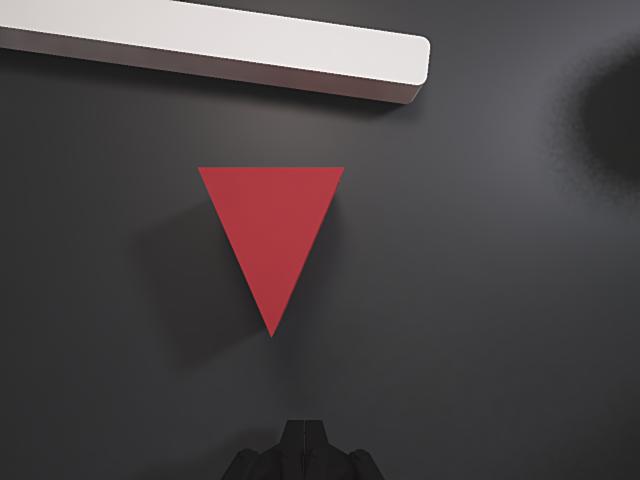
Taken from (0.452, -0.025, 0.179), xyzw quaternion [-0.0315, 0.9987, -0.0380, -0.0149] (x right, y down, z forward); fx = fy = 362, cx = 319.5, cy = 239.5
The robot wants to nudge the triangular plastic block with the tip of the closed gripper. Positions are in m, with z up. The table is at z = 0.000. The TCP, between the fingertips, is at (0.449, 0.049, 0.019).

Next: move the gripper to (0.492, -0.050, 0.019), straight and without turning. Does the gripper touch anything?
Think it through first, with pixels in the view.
Path of the gripper's tip: (304, 439) to (221, 205)
Height above the table: 0.019 m to 0.019 m
After 0.042 m, a finger hits the triangular plastic block at (277, 326).
Answer: Yes.

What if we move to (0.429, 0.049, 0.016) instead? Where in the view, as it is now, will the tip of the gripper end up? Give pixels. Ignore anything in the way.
(349, 438)
